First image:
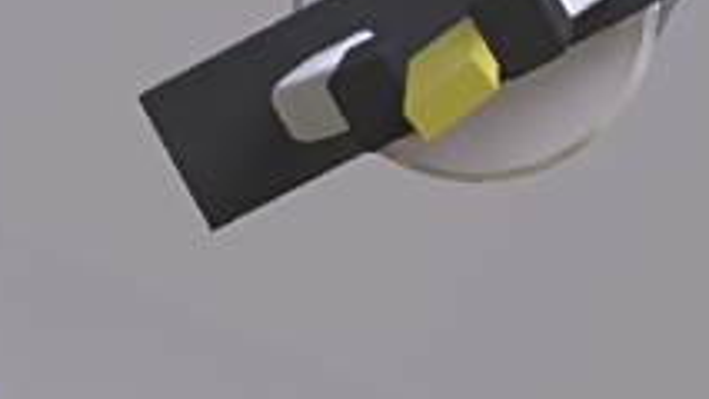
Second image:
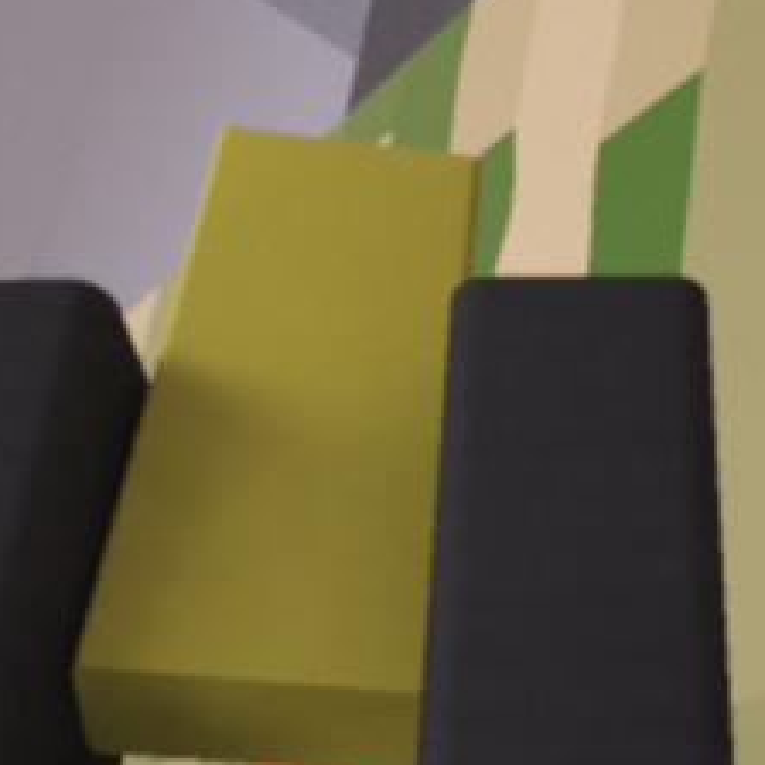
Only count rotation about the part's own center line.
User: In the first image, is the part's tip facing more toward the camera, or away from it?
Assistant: Toward

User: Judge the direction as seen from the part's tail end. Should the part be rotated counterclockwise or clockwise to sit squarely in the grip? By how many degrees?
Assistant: Counterclockwise, 9°

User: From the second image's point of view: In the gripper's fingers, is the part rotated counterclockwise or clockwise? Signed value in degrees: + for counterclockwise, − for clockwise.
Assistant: -9
